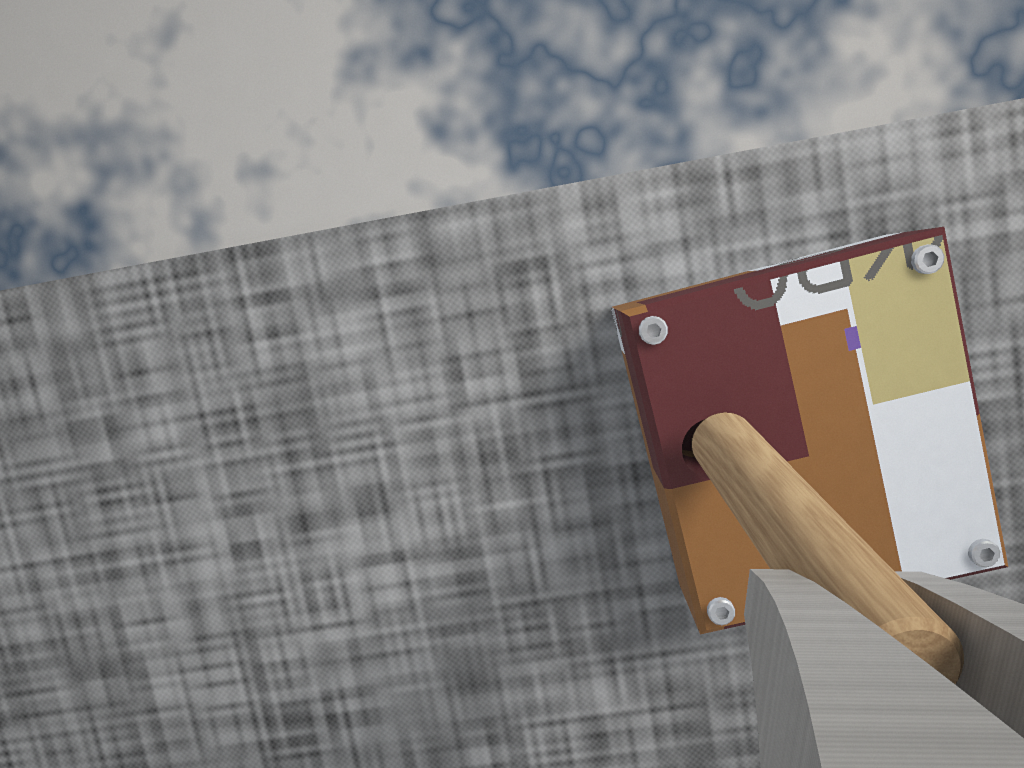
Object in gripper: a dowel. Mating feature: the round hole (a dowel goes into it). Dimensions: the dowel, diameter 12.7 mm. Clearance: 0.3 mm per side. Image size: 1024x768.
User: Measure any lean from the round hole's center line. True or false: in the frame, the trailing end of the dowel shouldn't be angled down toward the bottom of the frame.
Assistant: True
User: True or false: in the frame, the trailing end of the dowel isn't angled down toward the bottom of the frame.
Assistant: False
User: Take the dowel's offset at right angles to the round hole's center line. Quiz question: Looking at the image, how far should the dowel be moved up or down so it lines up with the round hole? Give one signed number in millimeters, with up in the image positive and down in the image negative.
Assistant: -3.4 mm
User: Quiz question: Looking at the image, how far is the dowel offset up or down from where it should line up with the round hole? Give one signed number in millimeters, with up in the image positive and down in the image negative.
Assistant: +3.4 mm
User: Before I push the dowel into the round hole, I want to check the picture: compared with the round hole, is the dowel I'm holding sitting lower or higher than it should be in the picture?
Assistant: higher
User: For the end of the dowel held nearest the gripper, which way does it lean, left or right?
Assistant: right
